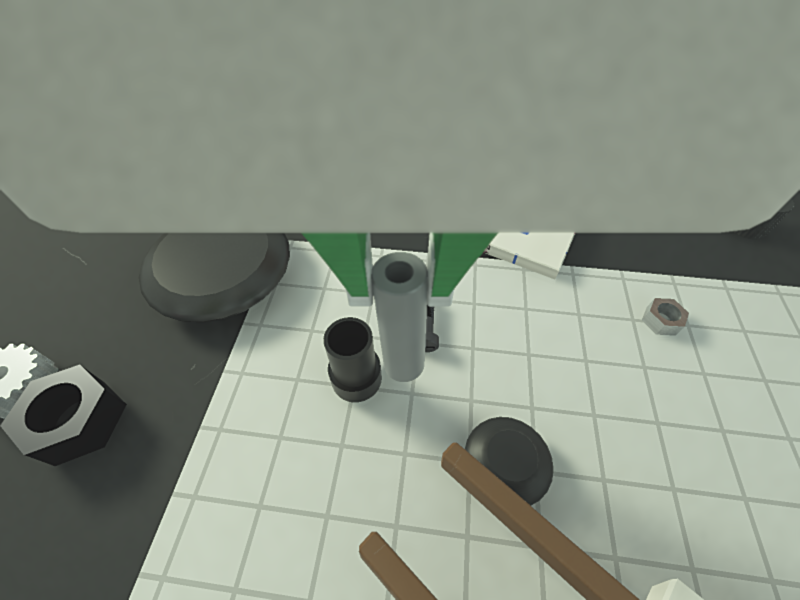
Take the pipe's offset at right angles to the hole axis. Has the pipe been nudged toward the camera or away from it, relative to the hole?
Toward it
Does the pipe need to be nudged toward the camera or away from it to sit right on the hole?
Away from it
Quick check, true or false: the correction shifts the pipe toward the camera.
False
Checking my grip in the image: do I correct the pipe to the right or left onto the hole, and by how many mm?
Left, 19 mm
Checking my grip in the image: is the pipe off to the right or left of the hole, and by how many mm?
Right, 19 mm
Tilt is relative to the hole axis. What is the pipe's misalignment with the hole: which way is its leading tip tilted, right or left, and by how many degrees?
Right, 2 degrees
